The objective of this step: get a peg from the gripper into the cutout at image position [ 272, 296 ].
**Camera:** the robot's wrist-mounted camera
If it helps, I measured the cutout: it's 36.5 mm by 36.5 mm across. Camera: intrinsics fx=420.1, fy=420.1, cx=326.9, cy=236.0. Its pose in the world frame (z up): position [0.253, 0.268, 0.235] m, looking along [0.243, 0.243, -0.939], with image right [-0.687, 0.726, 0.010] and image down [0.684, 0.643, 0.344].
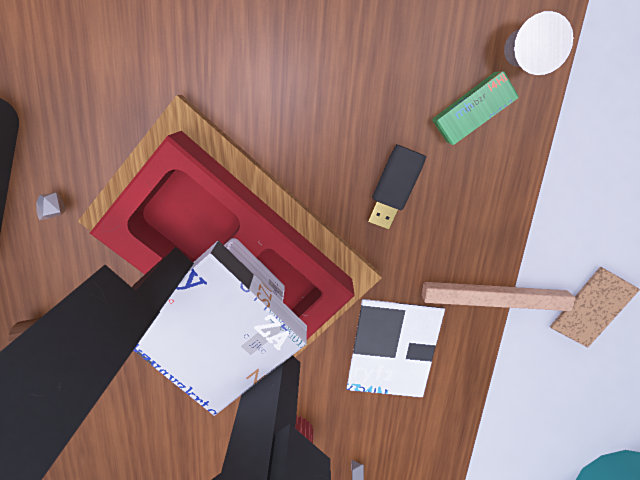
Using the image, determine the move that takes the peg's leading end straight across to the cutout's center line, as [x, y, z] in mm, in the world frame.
[-7.3, 17.7, 0.0]
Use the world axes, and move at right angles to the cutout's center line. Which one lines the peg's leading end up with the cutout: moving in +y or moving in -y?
+y
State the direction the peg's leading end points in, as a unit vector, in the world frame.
[0.02, -0.01, -1.00]
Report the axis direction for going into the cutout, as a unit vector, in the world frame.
[0.00, 0.00, -1.00]
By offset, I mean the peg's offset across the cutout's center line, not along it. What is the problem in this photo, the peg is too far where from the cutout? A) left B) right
A
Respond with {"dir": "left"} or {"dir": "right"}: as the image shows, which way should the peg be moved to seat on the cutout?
{"dir": "right"}
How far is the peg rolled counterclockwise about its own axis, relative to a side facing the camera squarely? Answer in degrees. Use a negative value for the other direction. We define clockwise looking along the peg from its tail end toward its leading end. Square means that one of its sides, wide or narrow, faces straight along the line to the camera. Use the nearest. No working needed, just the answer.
-25
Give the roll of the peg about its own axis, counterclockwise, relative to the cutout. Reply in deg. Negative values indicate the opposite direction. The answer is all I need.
-6
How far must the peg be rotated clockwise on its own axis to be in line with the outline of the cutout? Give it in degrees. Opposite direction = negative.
-6
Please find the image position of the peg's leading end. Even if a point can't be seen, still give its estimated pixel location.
(234, 284)
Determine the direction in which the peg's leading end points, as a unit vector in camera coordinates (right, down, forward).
[-0.03, -0.33, 0.94]
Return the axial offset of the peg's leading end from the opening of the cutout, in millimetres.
1
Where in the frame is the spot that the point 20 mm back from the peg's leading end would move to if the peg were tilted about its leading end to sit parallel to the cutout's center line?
(226, 304)
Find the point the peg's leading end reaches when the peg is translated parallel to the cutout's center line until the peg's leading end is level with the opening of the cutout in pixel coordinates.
(235, 283)
